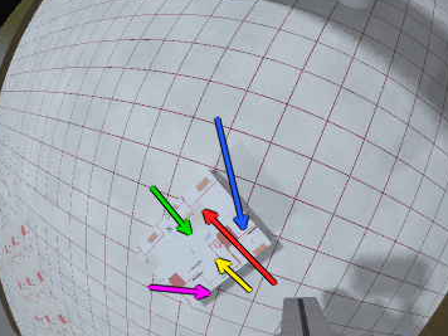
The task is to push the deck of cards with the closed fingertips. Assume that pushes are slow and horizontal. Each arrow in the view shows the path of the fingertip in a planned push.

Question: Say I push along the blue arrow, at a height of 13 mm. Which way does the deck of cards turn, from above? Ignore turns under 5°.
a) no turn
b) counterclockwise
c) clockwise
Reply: c
